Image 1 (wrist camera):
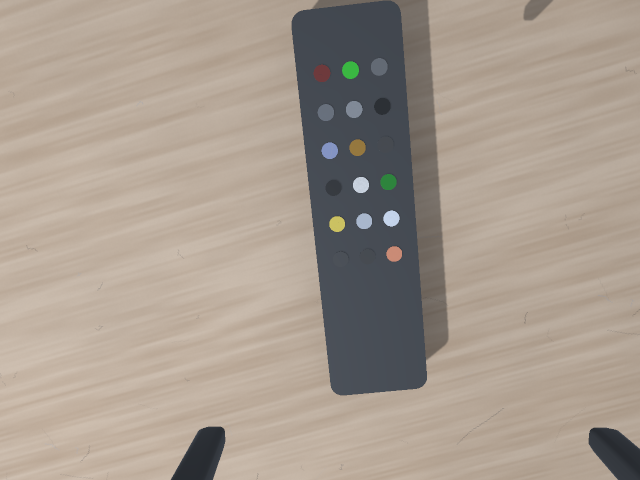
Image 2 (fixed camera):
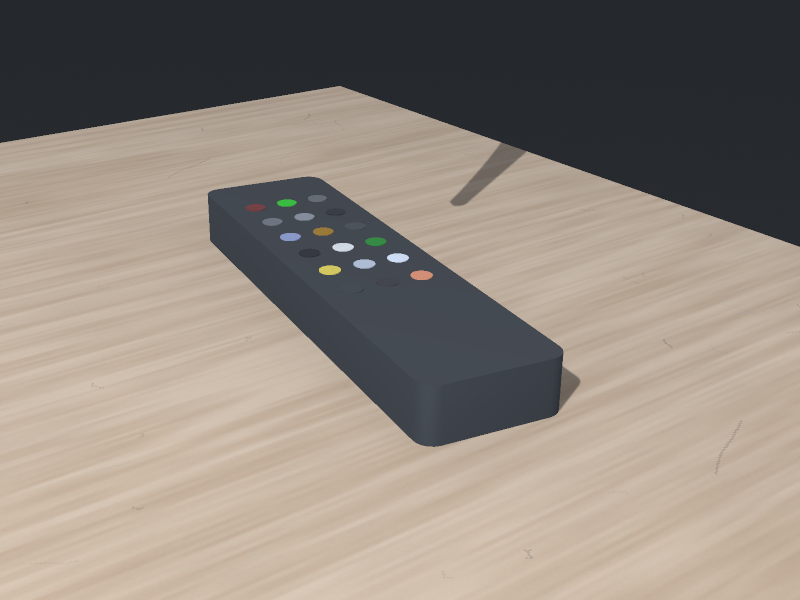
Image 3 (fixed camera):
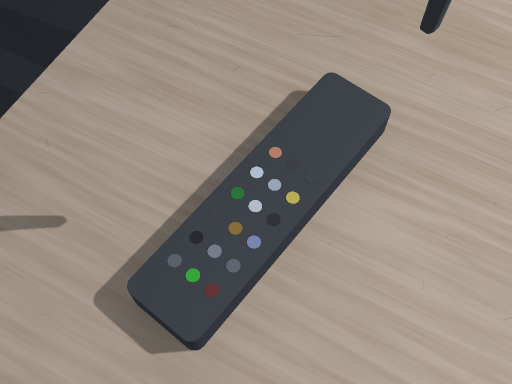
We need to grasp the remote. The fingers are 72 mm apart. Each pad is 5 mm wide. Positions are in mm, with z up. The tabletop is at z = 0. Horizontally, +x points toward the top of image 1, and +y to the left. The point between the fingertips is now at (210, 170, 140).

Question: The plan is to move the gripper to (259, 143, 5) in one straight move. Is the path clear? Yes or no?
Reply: No
